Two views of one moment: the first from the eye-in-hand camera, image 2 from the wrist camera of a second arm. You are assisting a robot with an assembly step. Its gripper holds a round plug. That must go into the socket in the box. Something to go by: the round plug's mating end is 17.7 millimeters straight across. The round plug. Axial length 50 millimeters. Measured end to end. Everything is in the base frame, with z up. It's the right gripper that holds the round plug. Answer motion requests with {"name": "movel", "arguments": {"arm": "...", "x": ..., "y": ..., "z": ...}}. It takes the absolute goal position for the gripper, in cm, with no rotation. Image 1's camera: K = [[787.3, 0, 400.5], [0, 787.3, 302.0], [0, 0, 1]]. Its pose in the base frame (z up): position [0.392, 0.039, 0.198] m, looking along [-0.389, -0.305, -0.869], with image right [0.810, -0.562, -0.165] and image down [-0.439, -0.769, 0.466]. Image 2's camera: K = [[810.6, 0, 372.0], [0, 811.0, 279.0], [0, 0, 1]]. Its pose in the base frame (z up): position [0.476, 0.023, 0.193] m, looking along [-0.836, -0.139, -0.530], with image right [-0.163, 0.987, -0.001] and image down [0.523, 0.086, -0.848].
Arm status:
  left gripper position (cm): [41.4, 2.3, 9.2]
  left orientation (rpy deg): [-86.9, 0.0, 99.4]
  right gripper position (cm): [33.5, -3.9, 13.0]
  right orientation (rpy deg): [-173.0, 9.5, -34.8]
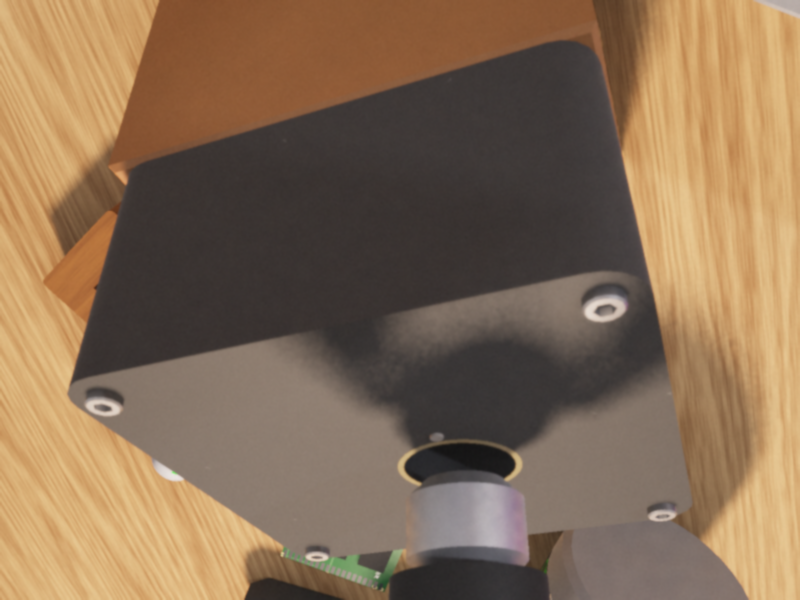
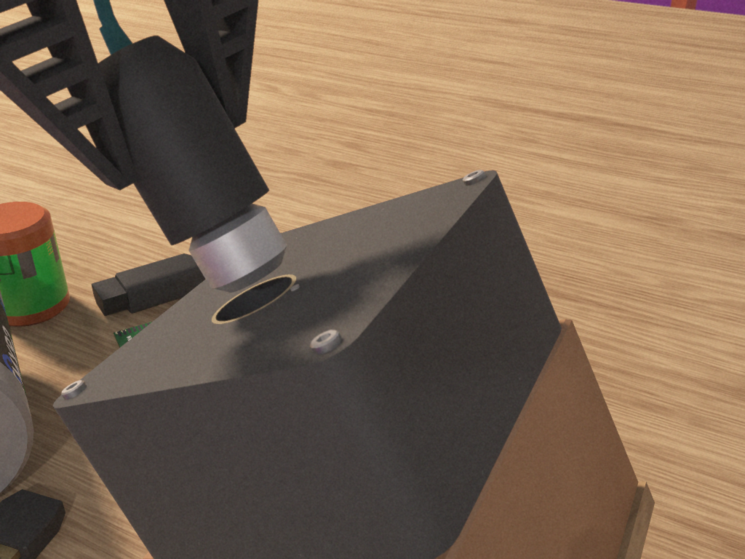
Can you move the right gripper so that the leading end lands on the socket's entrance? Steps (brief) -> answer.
Now at [33.5, -3.9, 13.0]
Move by [-0.3, -0.2, -0.7]
x: 33.5 - 0.3 = 33.2
y: -3.9 - 0.2 = -4.1
z: 13.0 - 0.7 = 12.3
Answer: {"name": "movel", "arguments": {"arm": "right", "x": 33.2, "y": -4.1, "z": 12.3}}

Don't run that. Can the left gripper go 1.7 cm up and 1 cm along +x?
{"name": "movel", "arguments": {"arm": "left", "x": 42.4, "y": 2.3, "z": 10.9}}
